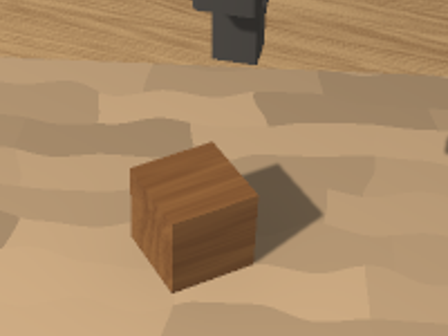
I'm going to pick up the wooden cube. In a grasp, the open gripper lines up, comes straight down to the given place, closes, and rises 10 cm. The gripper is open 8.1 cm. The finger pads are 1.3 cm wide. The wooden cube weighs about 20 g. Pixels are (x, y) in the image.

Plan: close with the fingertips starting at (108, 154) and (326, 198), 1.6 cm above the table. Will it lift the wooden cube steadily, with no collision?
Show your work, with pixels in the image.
Way in: clear.
The fingers overlap it by 1.6 cm from their tips.
They meet a corner or a slope.
That's too steep for friction to hold.
Answer: No.
